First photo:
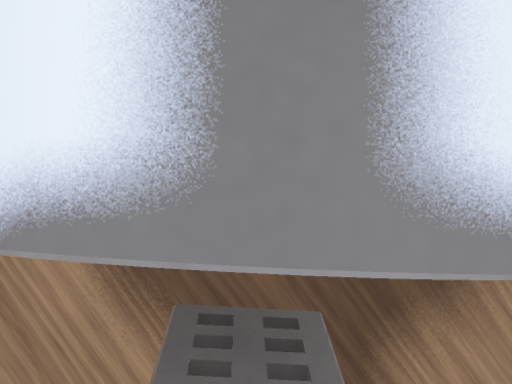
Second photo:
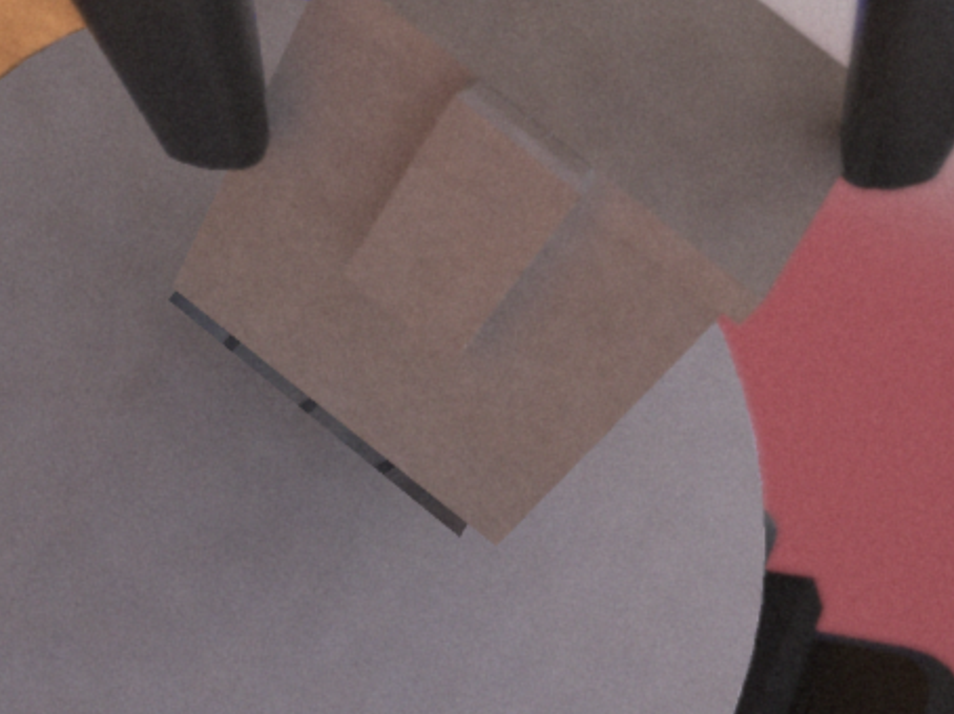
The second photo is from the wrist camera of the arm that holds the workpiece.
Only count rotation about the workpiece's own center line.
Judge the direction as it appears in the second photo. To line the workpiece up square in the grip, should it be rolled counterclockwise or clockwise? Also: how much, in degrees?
27 deg counterclockwise

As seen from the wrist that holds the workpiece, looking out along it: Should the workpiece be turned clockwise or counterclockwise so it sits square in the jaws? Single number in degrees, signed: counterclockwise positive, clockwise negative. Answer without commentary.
27

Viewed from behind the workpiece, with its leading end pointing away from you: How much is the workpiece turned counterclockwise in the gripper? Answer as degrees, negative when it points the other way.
-27

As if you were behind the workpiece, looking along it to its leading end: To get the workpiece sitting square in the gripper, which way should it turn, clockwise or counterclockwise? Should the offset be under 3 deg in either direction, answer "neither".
counterclockwise
